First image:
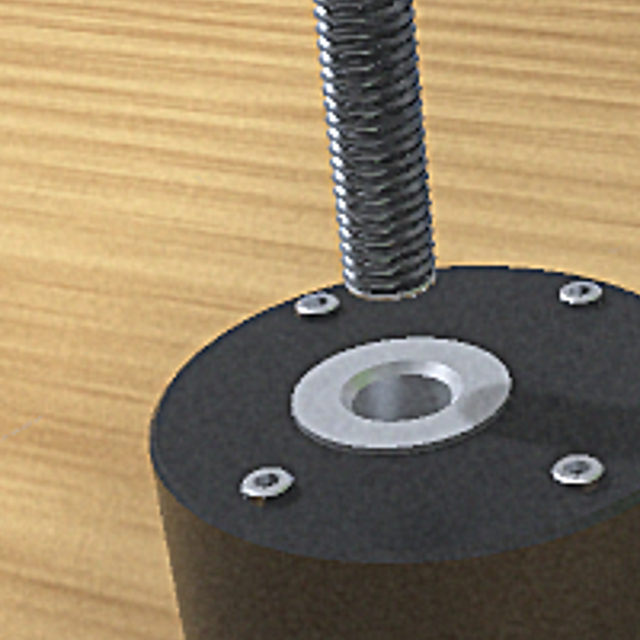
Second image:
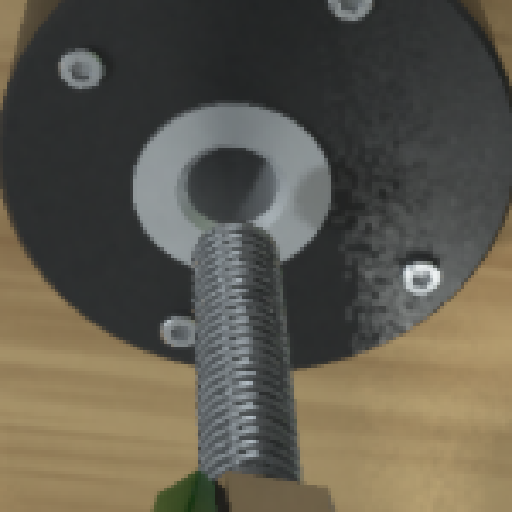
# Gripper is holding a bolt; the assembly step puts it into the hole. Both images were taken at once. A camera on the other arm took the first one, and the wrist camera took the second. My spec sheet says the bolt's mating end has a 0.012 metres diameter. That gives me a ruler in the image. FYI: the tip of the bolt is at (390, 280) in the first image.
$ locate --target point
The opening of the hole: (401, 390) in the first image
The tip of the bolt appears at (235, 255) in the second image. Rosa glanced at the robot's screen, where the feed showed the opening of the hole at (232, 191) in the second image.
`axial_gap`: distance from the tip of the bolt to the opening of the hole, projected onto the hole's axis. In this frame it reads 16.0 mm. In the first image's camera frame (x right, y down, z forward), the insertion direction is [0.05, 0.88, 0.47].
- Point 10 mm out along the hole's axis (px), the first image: (393, 322)
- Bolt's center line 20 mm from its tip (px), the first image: (376, 135)
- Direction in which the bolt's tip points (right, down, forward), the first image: [0.03, 0.86, 0.50]
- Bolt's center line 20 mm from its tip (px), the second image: (242, 353)
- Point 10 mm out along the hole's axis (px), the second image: (233, 231)
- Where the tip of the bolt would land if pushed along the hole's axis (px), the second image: (233, 191)
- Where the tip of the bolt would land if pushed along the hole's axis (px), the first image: (403, 389)
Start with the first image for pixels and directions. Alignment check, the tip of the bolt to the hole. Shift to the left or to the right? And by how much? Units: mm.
0.2 mm left
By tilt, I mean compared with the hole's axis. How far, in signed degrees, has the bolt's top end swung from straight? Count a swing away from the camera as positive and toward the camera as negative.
-2°
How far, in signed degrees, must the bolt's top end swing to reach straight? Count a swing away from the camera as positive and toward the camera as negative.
+2°
